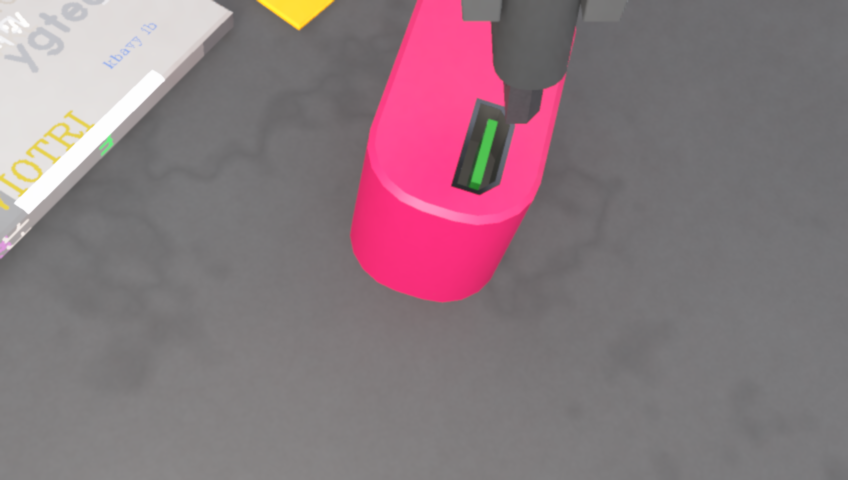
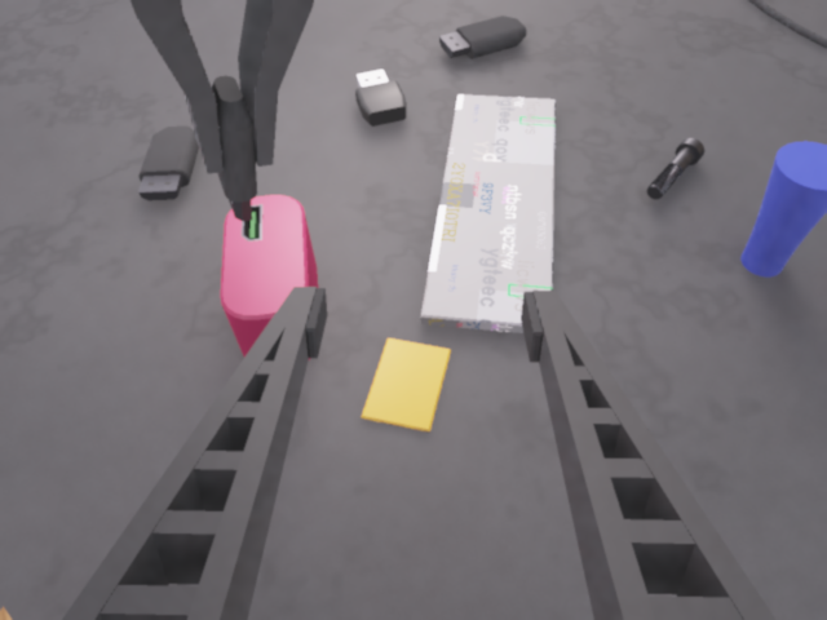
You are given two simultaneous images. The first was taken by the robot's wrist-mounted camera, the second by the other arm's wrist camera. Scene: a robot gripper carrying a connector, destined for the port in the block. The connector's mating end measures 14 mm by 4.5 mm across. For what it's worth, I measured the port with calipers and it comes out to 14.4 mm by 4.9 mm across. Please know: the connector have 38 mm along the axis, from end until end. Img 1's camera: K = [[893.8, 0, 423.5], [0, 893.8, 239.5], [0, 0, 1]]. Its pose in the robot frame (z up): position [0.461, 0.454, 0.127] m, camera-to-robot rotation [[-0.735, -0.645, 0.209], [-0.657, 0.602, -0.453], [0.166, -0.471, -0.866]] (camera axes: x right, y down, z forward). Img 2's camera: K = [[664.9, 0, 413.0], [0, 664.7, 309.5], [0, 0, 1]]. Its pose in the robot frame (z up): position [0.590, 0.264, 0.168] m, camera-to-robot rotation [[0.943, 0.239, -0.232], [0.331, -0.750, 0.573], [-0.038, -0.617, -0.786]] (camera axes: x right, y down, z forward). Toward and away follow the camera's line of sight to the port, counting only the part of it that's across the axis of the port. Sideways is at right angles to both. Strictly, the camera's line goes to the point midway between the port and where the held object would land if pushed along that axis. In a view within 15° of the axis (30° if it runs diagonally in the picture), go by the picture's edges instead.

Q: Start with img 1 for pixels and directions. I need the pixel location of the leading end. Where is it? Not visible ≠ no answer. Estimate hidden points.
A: [520, 82]

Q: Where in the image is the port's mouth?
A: [486, 147]

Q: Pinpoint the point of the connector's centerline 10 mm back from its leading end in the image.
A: [527, 28]

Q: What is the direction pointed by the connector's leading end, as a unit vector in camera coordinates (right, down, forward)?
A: [0.00, 0.51, 0.86]

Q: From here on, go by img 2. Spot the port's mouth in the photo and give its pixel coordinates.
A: [252, 222]

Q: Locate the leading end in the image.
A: [238, 205]

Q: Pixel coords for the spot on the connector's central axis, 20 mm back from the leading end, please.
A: [233, 149]

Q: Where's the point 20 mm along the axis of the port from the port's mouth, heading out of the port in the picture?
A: [235, 171]

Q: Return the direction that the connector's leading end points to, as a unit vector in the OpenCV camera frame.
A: [-0.13, 0.64, 0.76]

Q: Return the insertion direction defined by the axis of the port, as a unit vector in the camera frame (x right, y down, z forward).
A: [0.04, 0.62, 0.79]

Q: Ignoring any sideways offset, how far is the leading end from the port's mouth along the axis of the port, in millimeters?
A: 11 mm

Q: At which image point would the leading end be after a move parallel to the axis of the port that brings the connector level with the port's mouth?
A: [247, 232]

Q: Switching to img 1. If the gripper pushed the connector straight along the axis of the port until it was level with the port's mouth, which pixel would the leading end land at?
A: [500, 129]

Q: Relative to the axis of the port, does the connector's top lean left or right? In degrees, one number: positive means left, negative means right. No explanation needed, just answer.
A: 10

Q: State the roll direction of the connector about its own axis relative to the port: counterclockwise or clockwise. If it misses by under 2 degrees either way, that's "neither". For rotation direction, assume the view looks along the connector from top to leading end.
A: Counterclockwise

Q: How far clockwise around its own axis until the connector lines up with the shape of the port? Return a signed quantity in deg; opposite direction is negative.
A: 15

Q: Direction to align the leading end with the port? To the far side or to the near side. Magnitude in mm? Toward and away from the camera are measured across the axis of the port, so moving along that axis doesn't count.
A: Near side, 4 mm
